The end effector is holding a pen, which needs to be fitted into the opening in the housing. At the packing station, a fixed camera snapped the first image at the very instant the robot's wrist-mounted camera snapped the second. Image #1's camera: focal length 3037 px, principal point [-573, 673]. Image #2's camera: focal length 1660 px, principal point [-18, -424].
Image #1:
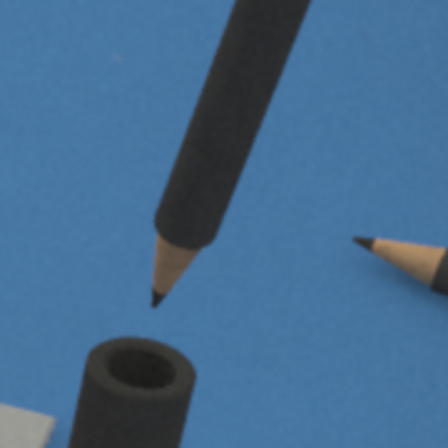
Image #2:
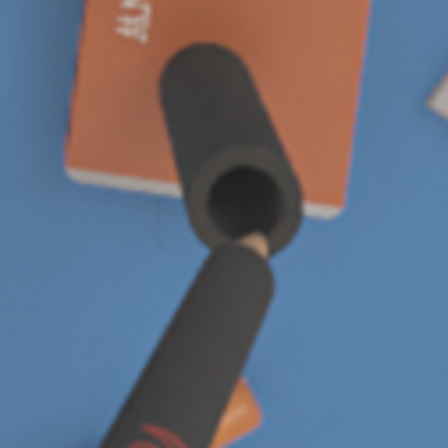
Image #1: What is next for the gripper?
Tilt the pen's rear end 5.8° left and 15.3° farther from the camera, pivoting on its leading end. Shift the pen 0.6 mm closer to the camera. Then slide it straight in.
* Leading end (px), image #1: [154, 306]
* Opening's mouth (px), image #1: [141, 366]
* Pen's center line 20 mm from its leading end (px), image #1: [196, 196]
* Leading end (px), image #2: [260, 234]
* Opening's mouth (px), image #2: [245, 205]
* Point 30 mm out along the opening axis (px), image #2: [283, 315]
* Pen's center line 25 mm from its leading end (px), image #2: [220, 316]
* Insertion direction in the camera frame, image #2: [0.04, 0.02, 1.00]
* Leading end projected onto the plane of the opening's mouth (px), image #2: [250, 207]
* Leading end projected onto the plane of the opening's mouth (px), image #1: [141, 363]
